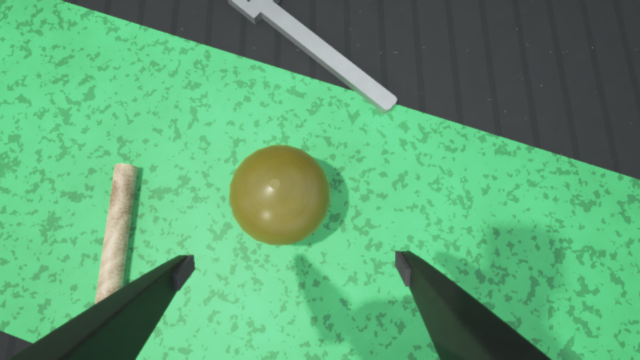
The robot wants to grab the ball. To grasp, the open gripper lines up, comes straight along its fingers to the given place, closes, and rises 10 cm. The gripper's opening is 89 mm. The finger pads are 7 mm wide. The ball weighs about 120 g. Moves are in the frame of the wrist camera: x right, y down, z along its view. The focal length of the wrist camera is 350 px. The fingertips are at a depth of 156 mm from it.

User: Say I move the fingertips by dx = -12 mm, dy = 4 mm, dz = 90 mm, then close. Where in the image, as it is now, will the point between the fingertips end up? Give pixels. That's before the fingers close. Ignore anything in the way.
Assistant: (287, 236)

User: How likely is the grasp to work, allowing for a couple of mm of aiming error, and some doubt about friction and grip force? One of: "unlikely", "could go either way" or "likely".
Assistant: unlikely
